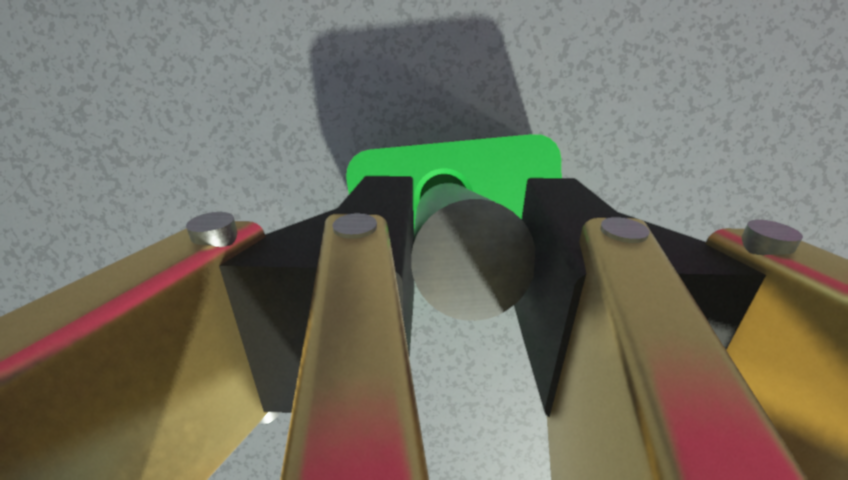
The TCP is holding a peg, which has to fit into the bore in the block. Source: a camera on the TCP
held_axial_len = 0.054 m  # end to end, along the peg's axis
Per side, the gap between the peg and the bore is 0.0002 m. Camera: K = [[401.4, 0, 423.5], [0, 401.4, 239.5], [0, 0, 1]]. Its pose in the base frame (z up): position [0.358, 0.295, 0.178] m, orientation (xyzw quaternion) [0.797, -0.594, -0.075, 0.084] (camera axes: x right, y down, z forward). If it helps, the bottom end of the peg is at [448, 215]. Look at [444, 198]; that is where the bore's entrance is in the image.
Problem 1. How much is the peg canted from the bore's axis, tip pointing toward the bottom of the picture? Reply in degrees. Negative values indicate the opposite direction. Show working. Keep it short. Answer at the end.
Tip at [448, 215]
50 mm back along its center line: [470, 255]
If it were straight, that would be at [460, 269]
The difference has a component of 14.5 px toward the top of the picture
At about 6.33 px/mm, that's 14.5 / 6.33 = 2.3 mm
Its tail end leans asin(2.3 / 50) = 3° that way, so its tip points toward the bottom of the picture
So: 3
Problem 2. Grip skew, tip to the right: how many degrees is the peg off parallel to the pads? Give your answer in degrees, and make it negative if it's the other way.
-2
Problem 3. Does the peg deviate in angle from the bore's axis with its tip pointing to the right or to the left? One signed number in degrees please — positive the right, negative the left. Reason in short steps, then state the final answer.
Tip at [448, 215]
50 mm back along its center line: [470, 255]
If it were straight, that would be at [460, 269]
The difference has a component of 9.1 px to the right
At about 6.58 px/mm, that's 9.1 / 6.58 = 1.4 mm
Its tail end leans asin(1.4 / 50) = 2° that way, so its tip points to the left
So: -2
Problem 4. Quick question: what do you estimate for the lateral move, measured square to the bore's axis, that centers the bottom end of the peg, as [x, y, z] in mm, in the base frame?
[0.0, 0.0, 0.0]
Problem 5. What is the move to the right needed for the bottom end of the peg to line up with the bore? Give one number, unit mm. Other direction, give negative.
0.0
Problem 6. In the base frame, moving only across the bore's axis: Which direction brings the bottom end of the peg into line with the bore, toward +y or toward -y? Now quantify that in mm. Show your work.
Move to the right ≈ 0.0 mm, along [0.28, -0.96, 0.00]
Move toward the bottom of the picture ≈ 0.0 mm, along [-0.96, -0.28, 0.00]
y: 0.0 × -0.96 + 0.0 × -0.28 = 0.0 mm
So: 0.0 mm
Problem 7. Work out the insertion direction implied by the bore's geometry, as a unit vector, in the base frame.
[0.00, 0.00, -1.00]
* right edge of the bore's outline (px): [468, 198]
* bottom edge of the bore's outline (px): [443, 223]
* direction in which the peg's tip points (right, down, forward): [-0.01, -0.18, 0.98]
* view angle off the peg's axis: 8°
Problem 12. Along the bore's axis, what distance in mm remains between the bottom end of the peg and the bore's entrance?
Can't tell exactly when looking along the axis: roughly 28 to 43 mm. A side view would settle it.
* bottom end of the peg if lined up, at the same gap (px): [448, 215]
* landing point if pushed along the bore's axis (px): [444, 198]
